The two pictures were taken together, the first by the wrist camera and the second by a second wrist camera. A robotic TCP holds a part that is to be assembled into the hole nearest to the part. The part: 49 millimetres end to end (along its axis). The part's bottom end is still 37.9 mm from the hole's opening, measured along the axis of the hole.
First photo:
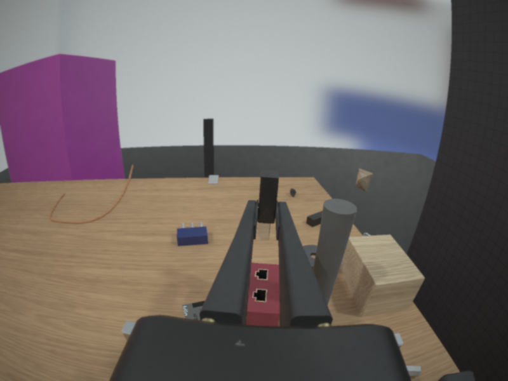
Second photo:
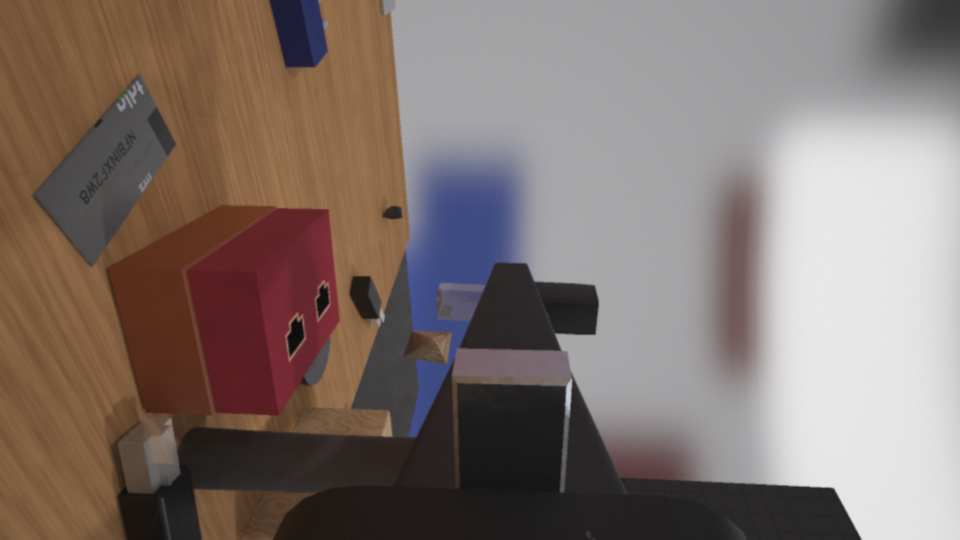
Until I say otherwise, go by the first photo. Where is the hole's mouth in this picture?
(262, 274)
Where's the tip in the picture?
(264, 236)
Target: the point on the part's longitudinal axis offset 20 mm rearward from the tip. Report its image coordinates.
(266, 212)
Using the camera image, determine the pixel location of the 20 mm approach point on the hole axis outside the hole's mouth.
(264, 255)
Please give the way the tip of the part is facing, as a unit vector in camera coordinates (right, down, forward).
[-0.05, 0.90, 0.43]
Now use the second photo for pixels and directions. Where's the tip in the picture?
(439, 301)
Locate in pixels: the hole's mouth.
(322, 301)
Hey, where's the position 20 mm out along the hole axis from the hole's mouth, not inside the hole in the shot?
(384, 303)
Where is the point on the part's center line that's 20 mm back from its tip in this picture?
(501, 304)
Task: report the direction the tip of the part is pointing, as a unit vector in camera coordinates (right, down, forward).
[-1.00, -0.05, 0.07]
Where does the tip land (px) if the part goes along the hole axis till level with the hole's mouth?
(323, 298)
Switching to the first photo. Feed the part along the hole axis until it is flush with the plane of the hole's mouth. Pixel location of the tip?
(261, 273)
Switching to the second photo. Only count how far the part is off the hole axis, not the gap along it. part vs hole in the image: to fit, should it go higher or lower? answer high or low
low
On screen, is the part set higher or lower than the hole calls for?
higher
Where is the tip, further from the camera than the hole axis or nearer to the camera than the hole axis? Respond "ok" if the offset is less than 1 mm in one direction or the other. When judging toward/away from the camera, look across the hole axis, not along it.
ok
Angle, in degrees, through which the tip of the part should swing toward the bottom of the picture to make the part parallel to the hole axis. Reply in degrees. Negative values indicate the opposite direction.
+1
